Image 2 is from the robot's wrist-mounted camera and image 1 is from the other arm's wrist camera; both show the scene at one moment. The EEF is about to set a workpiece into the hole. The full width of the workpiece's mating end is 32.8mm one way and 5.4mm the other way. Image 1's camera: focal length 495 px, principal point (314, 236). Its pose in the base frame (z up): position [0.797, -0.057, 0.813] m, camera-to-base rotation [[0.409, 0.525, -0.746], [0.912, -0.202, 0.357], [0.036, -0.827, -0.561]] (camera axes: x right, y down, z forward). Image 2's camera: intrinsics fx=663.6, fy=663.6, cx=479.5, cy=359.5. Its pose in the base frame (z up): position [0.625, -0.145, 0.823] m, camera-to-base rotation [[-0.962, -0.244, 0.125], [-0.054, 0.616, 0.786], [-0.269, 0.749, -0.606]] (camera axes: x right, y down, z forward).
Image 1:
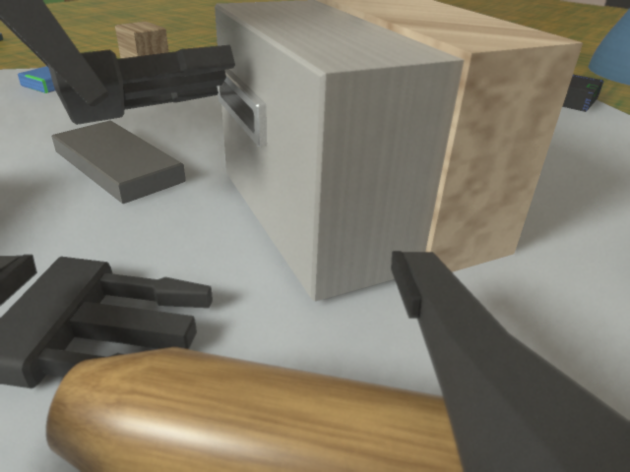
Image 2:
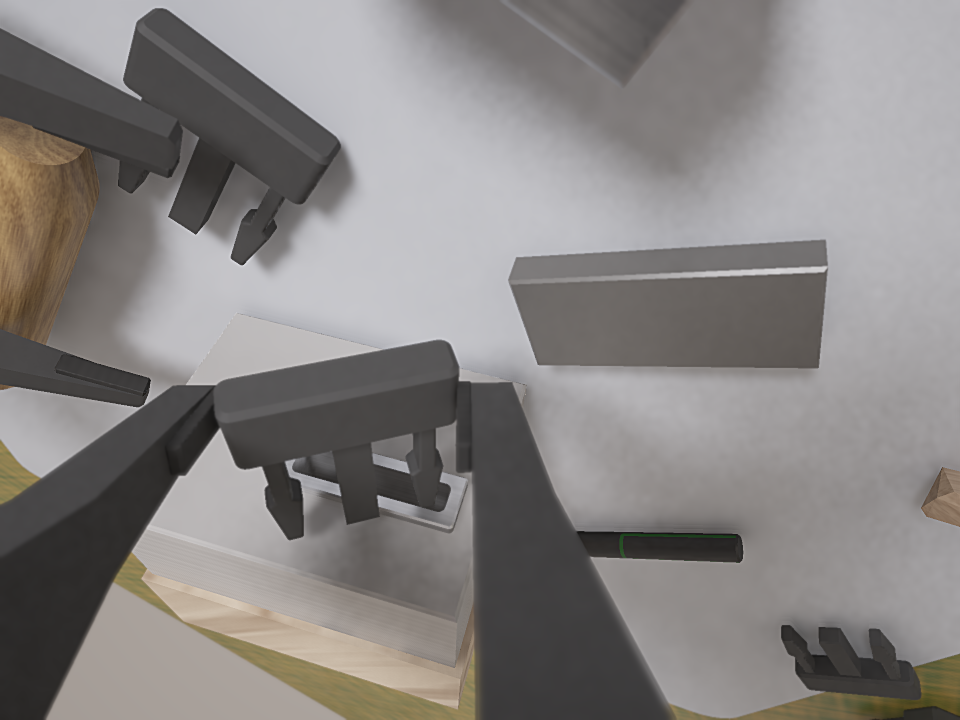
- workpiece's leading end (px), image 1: (222, 72)
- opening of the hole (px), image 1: (235, 102)
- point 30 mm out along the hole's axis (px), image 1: (128, 114)
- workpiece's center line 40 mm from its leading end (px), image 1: (71, 94)
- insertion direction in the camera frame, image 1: [0.91, -0.21, 0.37]
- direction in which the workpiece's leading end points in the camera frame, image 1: [0.91, -0.25, 0.34]
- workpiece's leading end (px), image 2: (361, 510)
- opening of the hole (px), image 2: (371, 477)
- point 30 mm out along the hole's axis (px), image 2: (356, 396)
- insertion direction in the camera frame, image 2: [-0.04, 0.62, 0.78]
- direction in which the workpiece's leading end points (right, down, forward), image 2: [-0.06, 0.66, 0.75]
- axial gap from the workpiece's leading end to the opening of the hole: 0.003 m
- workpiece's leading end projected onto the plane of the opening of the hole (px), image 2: (362, 516)
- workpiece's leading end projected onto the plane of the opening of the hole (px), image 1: (232, 71)
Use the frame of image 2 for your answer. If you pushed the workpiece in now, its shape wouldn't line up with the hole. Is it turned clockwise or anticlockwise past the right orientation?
It's turned anticlockwise past it.
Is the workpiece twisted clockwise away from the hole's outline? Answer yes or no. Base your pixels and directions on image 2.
No
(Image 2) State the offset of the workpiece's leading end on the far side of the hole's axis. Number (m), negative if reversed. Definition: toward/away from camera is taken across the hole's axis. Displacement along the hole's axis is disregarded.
-0.008
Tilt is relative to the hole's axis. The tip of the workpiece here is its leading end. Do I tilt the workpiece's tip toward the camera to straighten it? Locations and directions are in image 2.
No.
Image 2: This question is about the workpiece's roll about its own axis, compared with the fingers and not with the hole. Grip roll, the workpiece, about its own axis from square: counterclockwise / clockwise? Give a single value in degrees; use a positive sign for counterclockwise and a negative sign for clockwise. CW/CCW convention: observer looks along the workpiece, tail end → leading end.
16
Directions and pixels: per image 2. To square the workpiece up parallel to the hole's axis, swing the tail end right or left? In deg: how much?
left, 2°
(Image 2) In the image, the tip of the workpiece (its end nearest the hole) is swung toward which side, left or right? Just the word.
left
